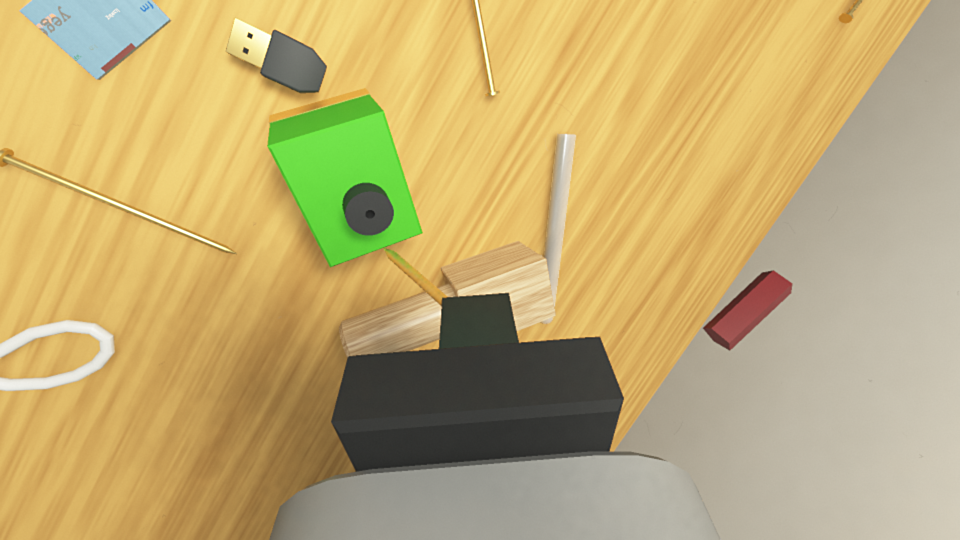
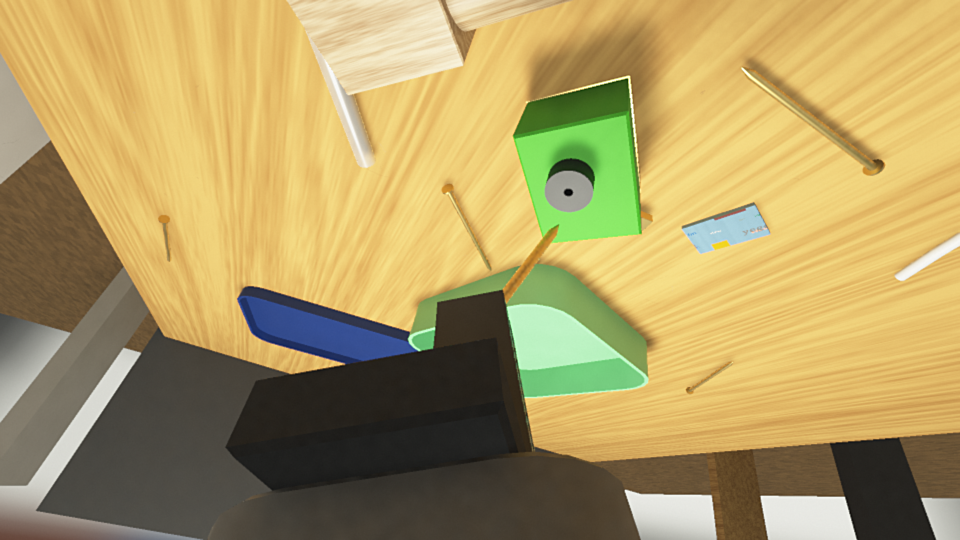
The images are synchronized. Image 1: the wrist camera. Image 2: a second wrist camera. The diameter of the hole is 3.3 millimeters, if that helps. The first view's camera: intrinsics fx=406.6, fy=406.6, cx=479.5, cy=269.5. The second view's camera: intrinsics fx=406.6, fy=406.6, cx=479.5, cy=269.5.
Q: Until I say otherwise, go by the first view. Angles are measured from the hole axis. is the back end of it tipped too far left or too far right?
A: right
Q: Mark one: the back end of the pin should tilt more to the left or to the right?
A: left
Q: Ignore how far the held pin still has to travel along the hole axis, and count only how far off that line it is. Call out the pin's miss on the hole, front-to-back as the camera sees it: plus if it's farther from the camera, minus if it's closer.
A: +2.2 mm
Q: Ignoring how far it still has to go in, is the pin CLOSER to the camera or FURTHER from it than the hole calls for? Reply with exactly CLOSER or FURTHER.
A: FURTHER
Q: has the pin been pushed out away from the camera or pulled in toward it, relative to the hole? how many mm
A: pushed out away from the camera, 2.2 mm
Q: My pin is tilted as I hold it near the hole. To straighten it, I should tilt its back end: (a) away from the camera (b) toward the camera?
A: b
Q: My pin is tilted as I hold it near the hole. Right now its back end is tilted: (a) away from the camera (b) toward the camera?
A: a
